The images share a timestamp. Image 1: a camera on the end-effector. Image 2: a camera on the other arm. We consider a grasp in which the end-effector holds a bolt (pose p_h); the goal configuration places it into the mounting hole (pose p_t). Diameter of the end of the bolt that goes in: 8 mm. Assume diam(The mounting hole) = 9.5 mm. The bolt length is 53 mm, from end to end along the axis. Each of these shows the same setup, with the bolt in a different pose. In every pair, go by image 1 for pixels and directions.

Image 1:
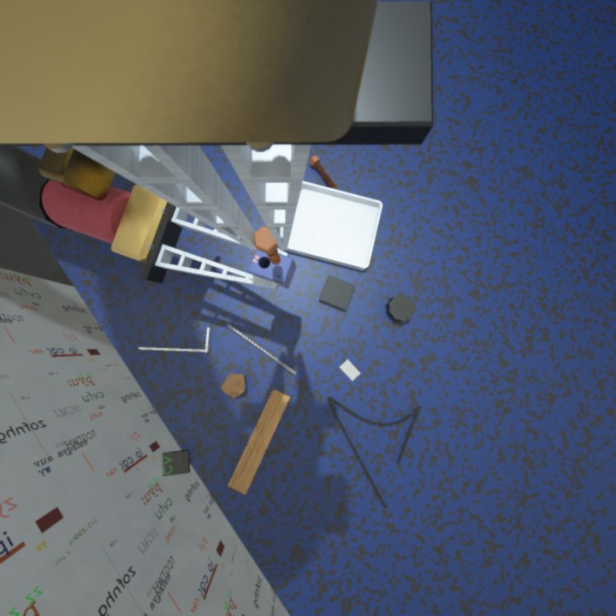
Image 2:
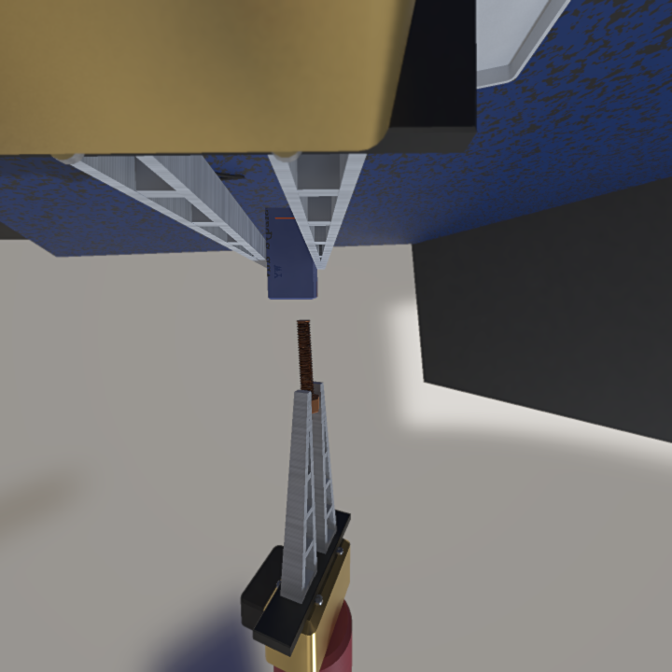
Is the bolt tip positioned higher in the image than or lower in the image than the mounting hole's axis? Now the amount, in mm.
0.2 mm lower
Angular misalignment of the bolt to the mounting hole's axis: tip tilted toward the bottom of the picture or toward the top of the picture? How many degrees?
2 degrees down
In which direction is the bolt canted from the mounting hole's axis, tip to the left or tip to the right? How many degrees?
2 degrees left
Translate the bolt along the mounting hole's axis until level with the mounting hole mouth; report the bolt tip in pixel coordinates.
[277, 262]

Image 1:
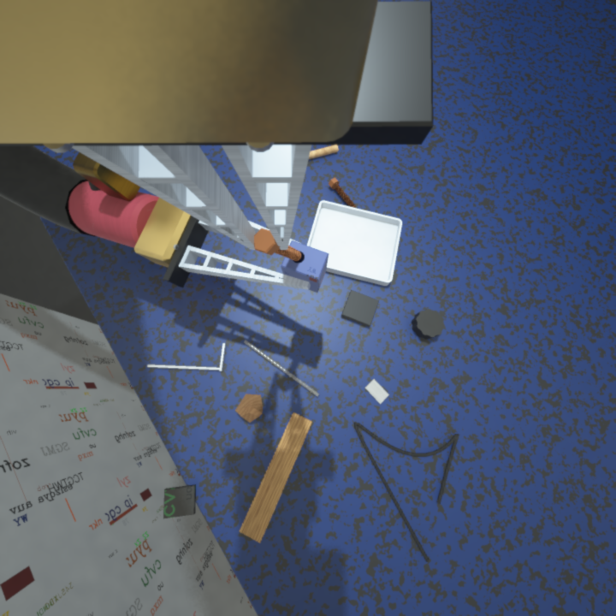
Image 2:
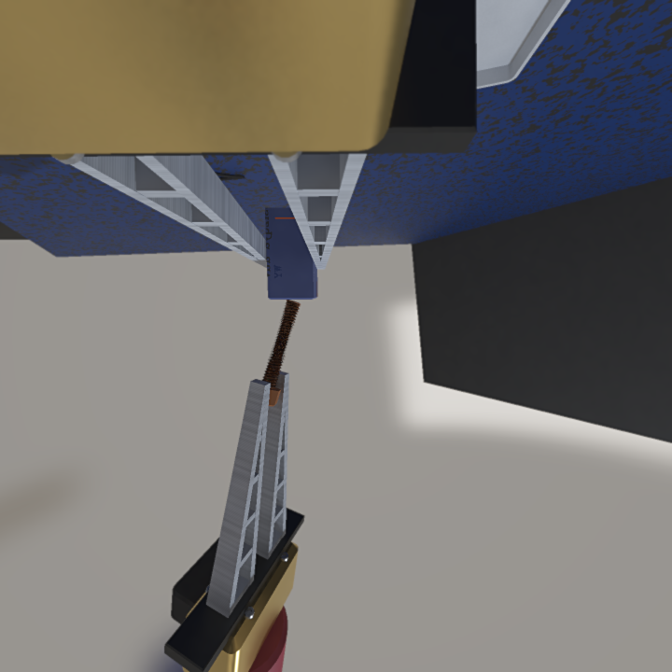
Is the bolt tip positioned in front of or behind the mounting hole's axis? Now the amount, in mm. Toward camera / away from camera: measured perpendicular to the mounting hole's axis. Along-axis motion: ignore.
0.9 mm behind
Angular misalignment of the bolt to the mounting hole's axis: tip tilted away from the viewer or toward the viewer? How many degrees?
8 degrees away
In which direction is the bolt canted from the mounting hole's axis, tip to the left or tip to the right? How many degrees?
18 degrees right
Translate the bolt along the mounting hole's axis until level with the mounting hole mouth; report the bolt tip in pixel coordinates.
[296, 256]

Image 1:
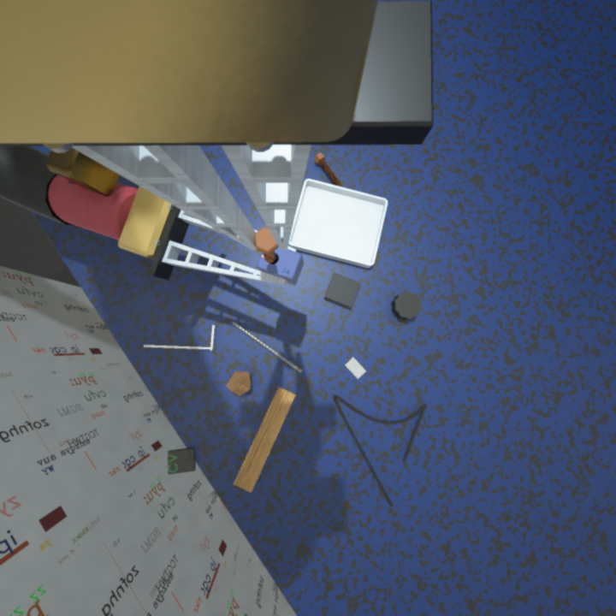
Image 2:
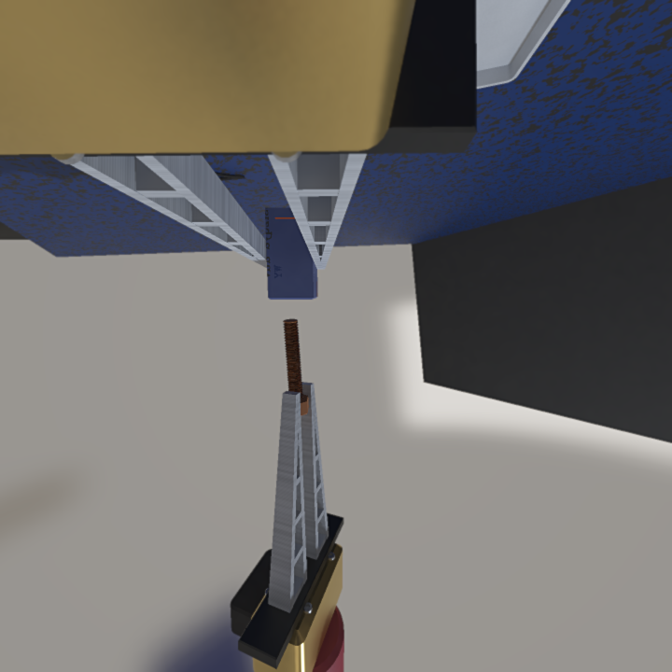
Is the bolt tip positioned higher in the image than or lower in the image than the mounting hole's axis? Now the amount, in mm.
1.8 mm lower
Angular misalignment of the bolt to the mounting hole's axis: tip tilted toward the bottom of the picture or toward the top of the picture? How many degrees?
1 degree up
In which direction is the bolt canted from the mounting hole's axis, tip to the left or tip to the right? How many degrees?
7 degrees left
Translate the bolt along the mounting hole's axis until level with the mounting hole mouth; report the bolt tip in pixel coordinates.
[271, 260]

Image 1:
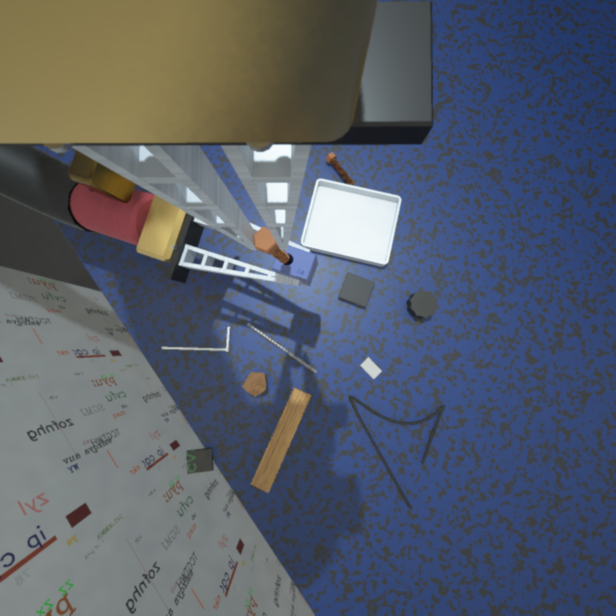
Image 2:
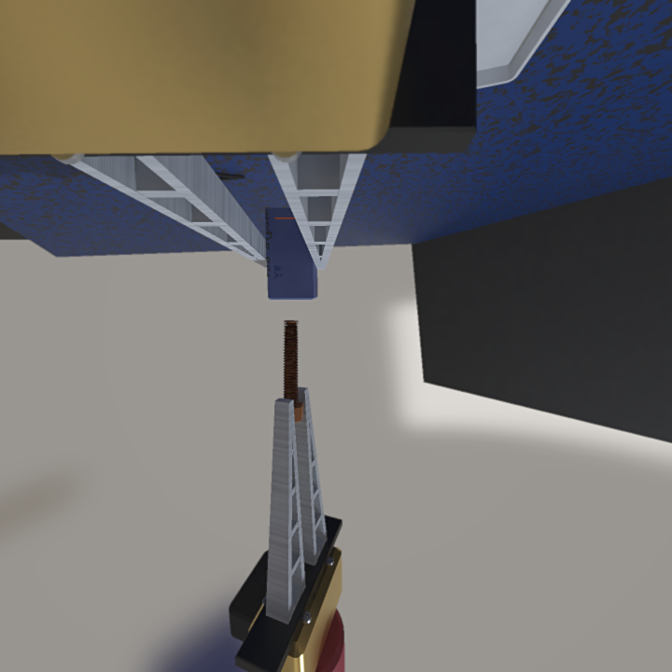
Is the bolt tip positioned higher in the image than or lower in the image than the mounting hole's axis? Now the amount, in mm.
1.2 mm lower
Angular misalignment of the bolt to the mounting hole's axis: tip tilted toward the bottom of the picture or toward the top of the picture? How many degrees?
0 degrees
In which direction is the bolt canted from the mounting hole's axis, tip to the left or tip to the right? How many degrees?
3 degrees right
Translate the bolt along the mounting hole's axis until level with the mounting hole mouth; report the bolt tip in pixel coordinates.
[286, 260]

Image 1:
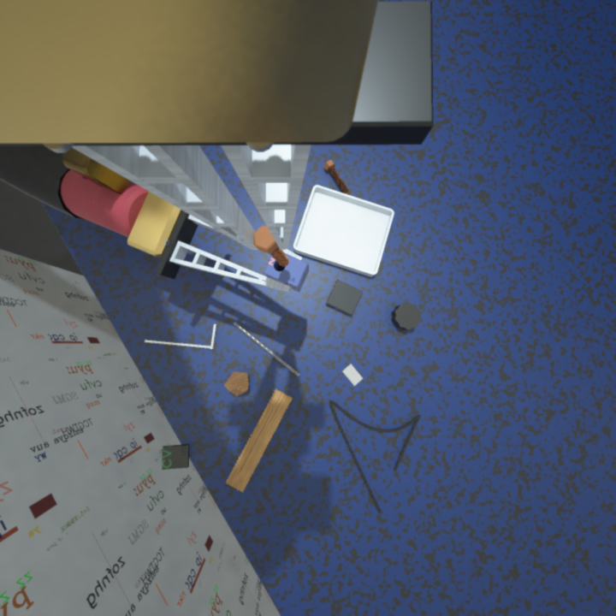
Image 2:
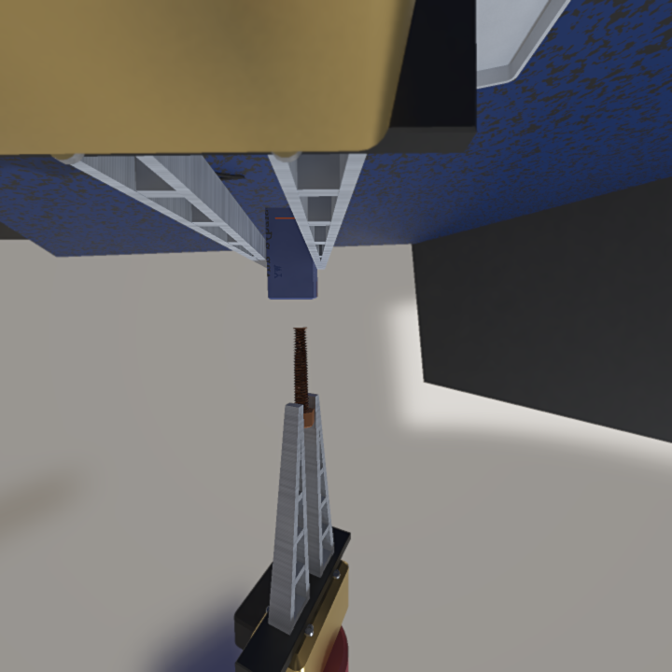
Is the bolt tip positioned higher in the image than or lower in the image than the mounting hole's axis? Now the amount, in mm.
0.4 mm higher
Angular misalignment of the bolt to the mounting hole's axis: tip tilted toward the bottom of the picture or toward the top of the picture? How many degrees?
4 degrees down
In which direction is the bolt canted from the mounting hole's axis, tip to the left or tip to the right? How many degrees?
6 degrees right
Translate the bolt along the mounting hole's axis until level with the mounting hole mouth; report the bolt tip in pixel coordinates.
[286, 265]
